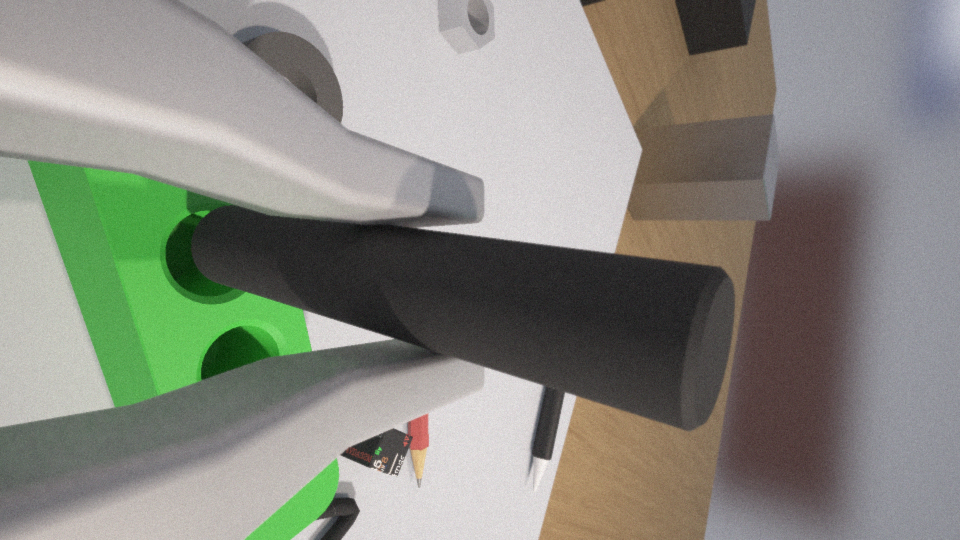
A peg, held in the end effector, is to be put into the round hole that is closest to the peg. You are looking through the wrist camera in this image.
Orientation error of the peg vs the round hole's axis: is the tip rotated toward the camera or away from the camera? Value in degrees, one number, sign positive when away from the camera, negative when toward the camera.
0
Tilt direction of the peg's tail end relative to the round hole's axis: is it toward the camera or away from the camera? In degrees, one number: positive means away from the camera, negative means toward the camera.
0
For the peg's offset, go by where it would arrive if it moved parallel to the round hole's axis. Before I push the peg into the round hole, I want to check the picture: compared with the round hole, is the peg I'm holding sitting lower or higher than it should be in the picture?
higher
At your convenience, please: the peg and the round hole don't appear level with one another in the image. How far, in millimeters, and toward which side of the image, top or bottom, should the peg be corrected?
Toward the bottom, 2.4 mm
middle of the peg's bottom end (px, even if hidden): (231, 245)
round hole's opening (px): (215, 254)
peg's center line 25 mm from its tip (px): (293, 258)
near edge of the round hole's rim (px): (168, 251)
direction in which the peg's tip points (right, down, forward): [-0.80, -0.14, 0.59]
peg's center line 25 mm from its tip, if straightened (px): (293, 248)
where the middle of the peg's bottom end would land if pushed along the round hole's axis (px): (216, 244)
